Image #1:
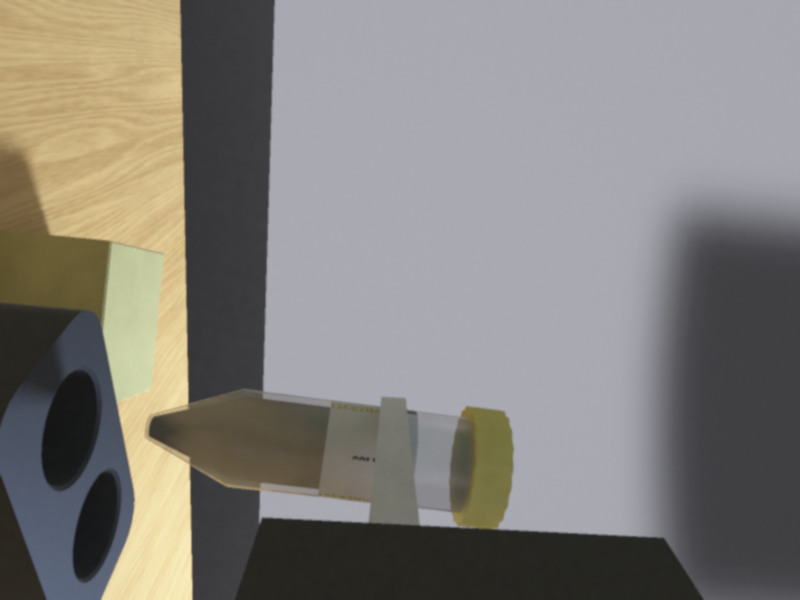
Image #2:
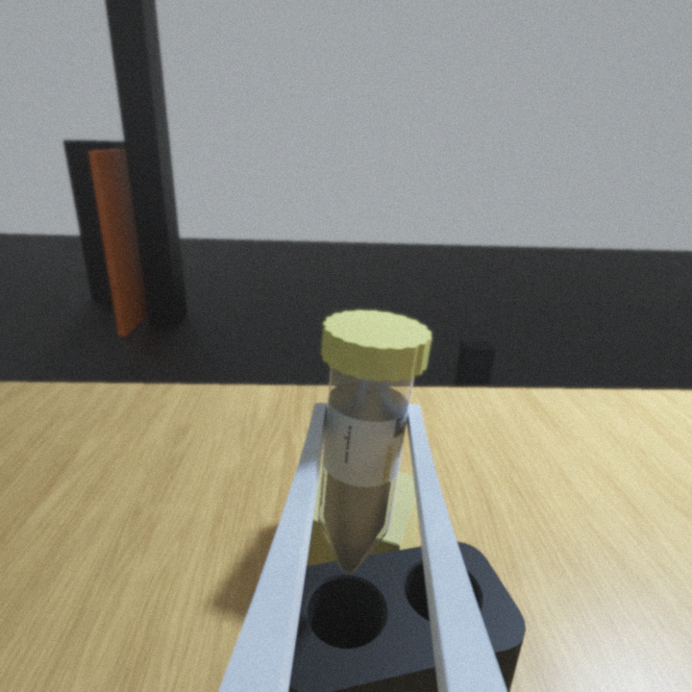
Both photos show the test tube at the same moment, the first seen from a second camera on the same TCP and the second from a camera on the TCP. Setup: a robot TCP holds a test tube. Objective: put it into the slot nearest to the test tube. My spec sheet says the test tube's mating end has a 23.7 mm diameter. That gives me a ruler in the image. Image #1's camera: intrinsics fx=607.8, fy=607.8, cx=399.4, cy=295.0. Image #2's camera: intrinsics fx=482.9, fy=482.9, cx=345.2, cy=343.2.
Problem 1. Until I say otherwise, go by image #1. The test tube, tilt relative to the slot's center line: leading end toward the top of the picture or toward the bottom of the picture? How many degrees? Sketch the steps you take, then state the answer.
Leading end at [148, 426]
50 mm back along its center line: [351, 450]
If it were straight, that would be at [352, 442]
The difference has a component of 8.1 px toward the bottom of the picture
At about 4.12 px/mm, that's 8.1 / 4.12 = 2.0 mm
Its rear end leans asin(2.0 / 50) = 2° that way, so its leading end points toward the top of the picture
So: up, 2 degrees
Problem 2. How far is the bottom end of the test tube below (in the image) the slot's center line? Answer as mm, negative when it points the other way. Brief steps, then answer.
Leading end at [148, 426], slot at [74, 427]
Gap along the axis ≈ 16.2 mm
Pushed straight in, it lands at [81, 420]
Its miss has a component of 7.3 px toward the top of the picture
Scale that way ≈ 4.32 px/mm
Offset = 7.3 / 4.32 = 1.7 mm
So: -1.7
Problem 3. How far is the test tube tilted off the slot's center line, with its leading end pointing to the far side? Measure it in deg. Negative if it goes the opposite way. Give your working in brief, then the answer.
If it were straight, the test tube would be seen about 72° from end-on
It's seen about 75° from end-on
Its rear end leans 75 - 72 = 3° to the far side, so its leading end points to the near side
So: -3
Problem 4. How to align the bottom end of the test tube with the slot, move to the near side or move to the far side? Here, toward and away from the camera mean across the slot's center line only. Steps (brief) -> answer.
Image #1: leading end at [148, 426], slot at [74, 427]
Image #2: leading end at [348, 567], slot at [346, 609]
Let g be the gap along the axis, d the offset away from image #1's camera, and s the offset downward in image #1
s ≈ -1.7 mm
In image #1 it looks 16.0 mm out along the axis: 0.92 g + 0.4 d = 16.0
In image #2 it looks 0.0 mm across the axis (right is positive): 0.51 d + 0.86 s = 0.0
Solving: g = 16.1 mm, d = 2.9 mm
So: near side
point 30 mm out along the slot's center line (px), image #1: [201, 437]
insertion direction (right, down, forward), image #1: [-0.99, -0.09, -0.05]
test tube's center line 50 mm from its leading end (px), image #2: [363, 443]
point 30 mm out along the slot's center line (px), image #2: [349, 544]
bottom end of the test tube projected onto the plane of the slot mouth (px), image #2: [346, 600]
